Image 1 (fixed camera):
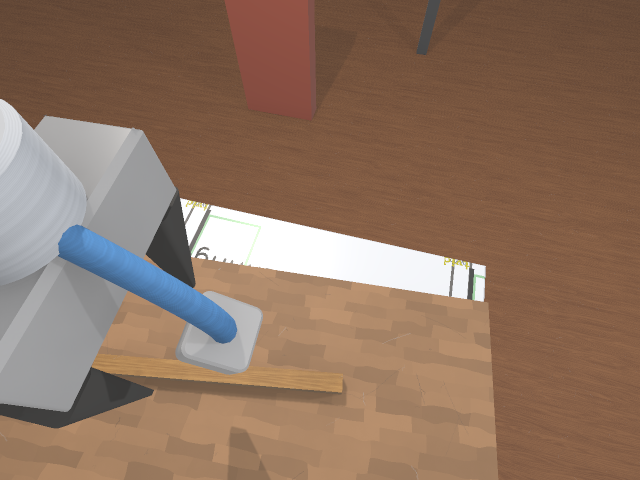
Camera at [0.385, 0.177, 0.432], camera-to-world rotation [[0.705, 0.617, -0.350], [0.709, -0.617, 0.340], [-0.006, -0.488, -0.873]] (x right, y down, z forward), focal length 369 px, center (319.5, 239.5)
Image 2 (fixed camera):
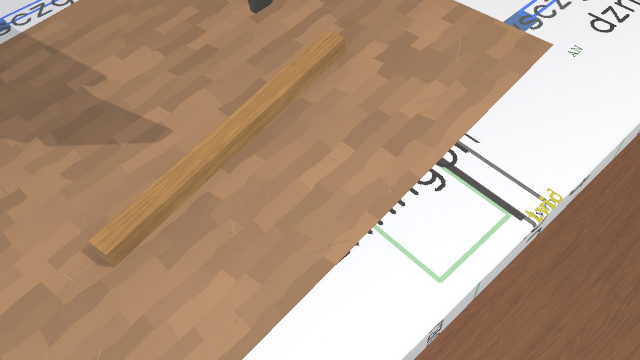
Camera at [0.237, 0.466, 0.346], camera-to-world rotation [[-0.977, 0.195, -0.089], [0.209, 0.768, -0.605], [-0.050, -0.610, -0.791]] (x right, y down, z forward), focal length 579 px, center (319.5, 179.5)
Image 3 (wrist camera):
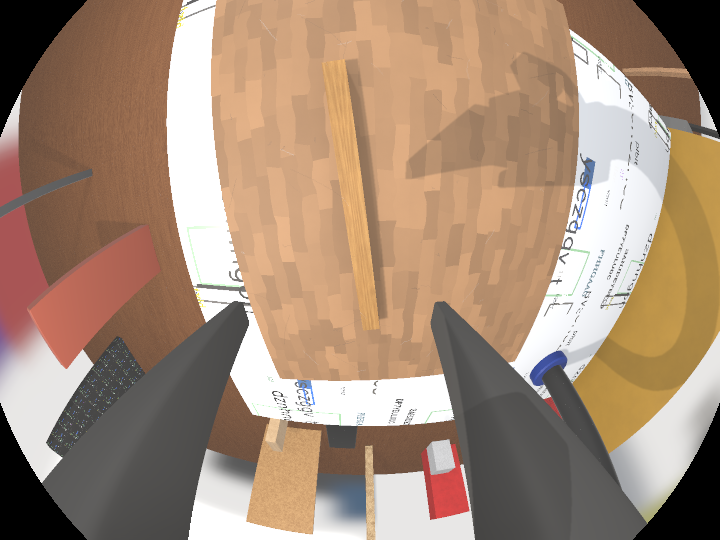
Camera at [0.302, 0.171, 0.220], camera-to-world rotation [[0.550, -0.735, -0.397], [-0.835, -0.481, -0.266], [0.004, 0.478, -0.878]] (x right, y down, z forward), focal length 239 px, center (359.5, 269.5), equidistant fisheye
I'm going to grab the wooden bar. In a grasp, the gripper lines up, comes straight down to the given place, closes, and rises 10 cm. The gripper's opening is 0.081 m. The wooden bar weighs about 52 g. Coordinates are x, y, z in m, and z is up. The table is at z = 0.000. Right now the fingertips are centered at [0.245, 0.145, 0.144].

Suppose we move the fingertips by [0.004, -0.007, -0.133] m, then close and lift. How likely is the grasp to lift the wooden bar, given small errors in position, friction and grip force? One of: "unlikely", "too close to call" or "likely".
likely

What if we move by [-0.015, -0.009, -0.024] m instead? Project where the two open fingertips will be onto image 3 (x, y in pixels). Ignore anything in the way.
[267, 310] and [414, 310]

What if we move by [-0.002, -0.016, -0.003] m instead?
[277, 326] and [450, 324]

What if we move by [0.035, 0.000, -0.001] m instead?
[274, 249] and [488, 248]

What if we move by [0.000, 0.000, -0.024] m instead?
[263, 283] and [420, 282]
